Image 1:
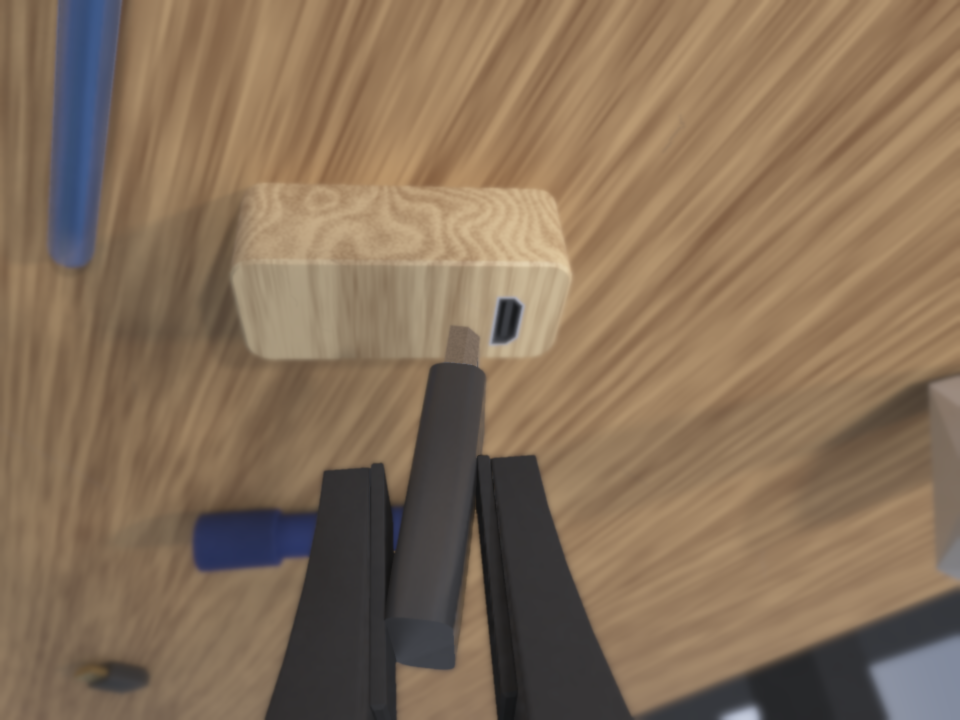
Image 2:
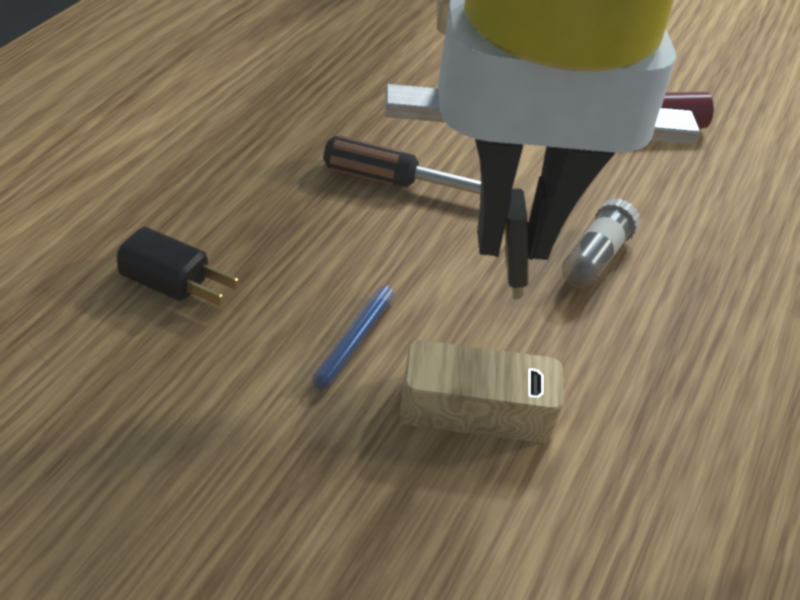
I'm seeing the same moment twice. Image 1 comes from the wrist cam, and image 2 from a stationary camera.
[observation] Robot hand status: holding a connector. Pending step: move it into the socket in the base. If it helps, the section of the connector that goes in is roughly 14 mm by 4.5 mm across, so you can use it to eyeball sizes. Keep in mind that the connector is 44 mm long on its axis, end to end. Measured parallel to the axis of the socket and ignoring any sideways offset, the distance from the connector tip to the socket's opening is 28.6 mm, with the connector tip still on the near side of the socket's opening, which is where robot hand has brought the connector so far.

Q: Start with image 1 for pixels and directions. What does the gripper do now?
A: Swing the connector's back end 11.0 degrees right, pivoting on its tip. Twist it 5.1 degrees clockwise, as seen from its back end. Shift the connector 8.1 mm right and 27.4 mm farther from the camera. Then slide it straight in.
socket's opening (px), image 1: [507, 321]
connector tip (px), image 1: [465, 354]
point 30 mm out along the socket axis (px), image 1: [525, 445]
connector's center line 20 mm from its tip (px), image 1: [448, 466]
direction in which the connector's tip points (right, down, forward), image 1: [0.11, -0.79, 0.61]
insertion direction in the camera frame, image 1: [-0.09, -0.79, 0.61]
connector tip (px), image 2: [517, 288]
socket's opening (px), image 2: [535, 383]
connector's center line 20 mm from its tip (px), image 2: [516, 251]
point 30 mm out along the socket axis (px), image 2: [550, 332]
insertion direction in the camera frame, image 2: [-0.10, 0.72, 0.68]
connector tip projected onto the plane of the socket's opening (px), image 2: [505, 336]
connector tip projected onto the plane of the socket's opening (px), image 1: [453, 229]
